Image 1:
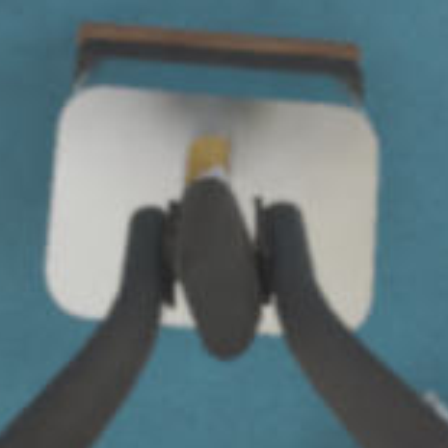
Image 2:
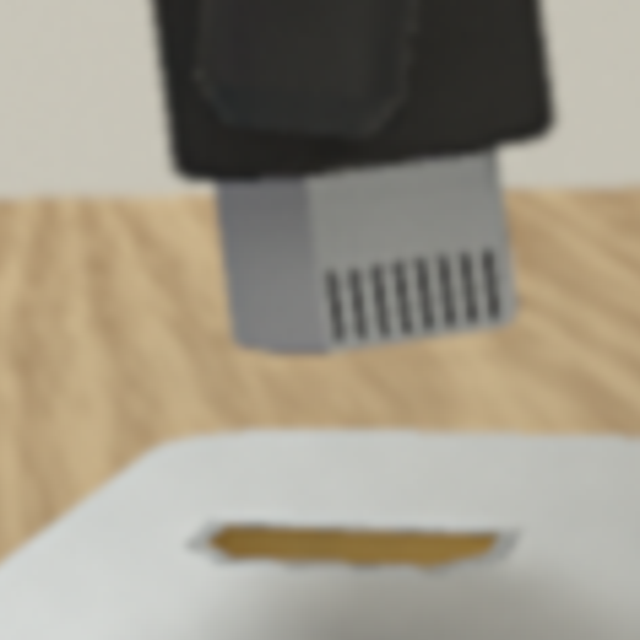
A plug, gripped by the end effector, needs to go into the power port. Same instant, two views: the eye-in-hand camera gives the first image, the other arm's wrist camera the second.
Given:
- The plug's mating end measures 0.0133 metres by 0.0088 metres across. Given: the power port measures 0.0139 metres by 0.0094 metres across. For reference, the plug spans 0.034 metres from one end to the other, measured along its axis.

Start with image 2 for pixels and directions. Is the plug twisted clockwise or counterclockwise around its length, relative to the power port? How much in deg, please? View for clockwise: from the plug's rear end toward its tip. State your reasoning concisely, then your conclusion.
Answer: Across its tip, its midline runs from [260, 353] to [512, 316]
Matched to the power port, that would run from [255, 346] to [522, 322]
So it's rolled about 28° counterclockwise
So: counterclockwise, 28°
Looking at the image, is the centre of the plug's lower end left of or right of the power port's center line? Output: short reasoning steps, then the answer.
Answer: Tip at [387, 335], power port at [347, 546]
Gap along the axis ≈ 10.4 mm
Pushed straight in, it lands at [390, 541]
Its miss has a component of 42.8 px right
Scale that way ≈ 20.42 px/mm
Offset = 42.8 / 20.42 = 2.1 mm
So: right
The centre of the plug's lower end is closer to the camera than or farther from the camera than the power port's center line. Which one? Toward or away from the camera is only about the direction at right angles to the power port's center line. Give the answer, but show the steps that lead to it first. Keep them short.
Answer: Image 2: tip at [387, 335], power port at [347, 546]
Image 1: tip at [215, 205], power port at [207, 168]
Let g be the gap along the axis, d the offset away from image 2's camera, and s the offset to the right in image 2
s ≈ 2.1 mm
In image 2 it looks 10.6 mm out along the axis: 0.98 g + 0.18 d = 10.6
In image 1 it looks 1.8 mm across the axis (right is positive): 1.0 d + 0.08 s = 1.8
Solving: g = 10.5 mm, d = 1.6 mm
So: farther
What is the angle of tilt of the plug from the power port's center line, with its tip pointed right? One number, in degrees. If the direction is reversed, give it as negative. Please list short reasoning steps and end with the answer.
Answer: Tip at [387, 335]
10 mm back along its center line: [362, 137]
If it were straight, that would be at [384, 136]
The difference has a component of 22.2 px left
At about 20.46 px/mm, that's 22.2 / 20.46 = 1.1 mm
Its rear end leans asin(1.1 / 10) = 6° that way, so its tip points right
So: 6
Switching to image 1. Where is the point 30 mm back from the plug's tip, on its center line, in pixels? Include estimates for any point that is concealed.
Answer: [218, 293]
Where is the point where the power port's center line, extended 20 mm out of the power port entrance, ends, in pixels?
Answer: [206, 224]
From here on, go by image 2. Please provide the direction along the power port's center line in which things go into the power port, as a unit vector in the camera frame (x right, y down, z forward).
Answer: [0.02, 1.00, 0.05]
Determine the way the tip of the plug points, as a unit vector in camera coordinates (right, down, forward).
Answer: [0.13, 0.99, 0.02]
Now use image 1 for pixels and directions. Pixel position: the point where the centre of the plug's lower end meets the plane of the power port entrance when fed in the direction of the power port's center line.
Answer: [215, 177]
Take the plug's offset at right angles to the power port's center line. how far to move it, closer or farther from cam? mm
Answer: closer, 2.0 mm
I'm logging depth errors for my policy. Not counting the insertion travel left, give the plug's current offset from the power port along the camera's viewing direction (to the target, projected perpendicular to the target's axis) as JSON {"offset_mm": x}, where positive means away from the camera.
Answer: {"offset_mm": 2.0}
